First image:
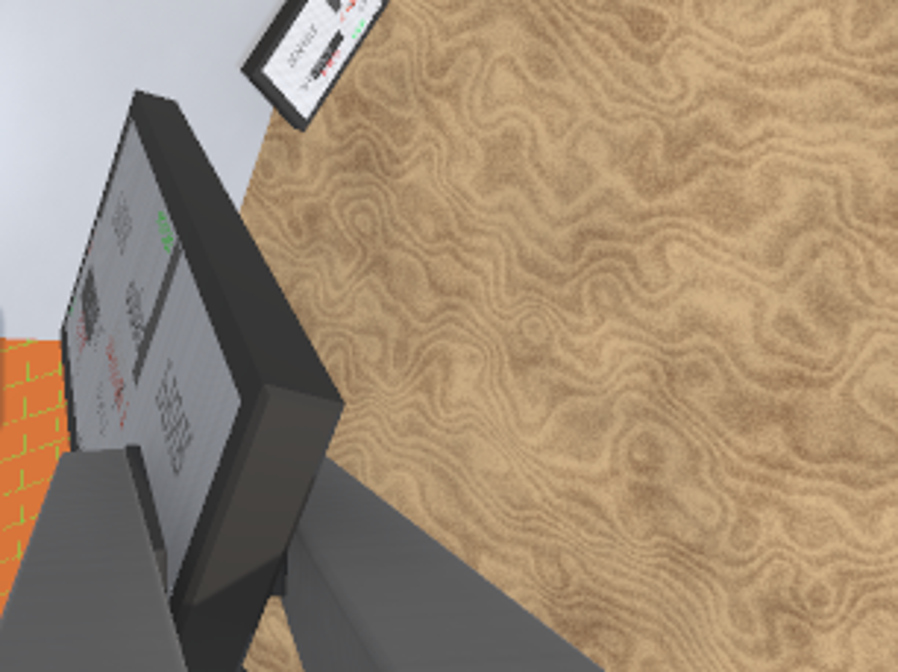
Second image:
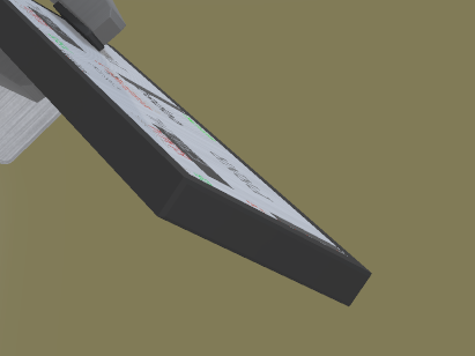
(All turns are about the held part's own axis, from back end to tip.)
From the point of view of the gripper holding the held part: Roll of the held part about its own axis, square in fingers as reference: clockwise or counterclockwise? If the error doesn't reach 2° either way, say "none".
clockwise
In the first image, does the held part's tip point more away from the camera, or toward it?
away
